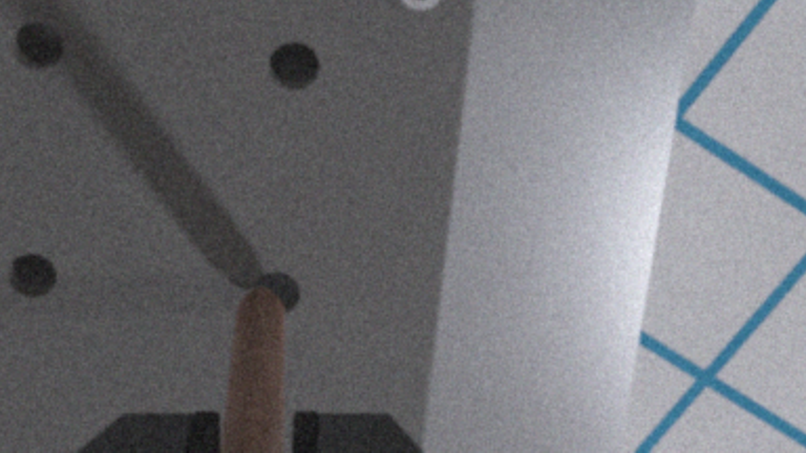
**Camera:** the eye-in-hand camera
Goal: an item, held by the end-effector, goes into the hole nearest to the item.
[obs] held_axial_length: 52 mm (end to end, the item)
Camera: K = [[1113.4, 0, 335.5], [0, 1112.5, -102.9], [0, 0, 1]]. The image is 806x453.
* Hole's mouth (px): [276, 293]
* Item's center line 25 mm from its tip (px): [253, 426]
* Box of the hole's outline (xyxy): [251, 272, 300, 315]
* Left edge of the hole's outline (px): [251, 291]
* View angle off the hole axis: 33 degrees
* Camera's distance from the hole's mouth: 11.7 cm
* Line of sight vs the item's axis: 20 degrees
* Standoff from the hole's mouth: 1.8 mm
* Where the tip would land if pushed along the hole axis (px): [262, 292]

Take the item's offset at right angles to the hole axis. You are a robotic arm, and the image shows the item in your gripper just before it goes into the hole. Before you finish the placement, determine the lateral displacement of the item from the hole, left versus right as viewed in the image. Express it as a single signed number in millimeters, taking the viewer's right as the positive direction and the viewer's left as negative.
-1.4 mm

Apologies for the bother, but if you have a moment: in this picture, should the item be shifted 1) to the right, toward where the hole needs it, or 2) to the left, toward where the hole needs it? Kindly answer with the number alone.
1

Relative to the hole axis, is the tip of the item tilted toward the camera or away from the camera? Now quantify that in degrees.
Away, 13 degrees

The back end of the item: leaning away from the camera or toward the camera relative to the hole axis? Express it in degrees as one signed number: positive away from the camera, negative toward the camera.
-13

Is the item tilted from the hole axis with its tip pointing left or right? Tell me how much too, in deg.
Left, 1 degree

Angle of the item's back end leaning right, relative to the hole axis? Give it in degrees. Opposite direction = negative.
+1
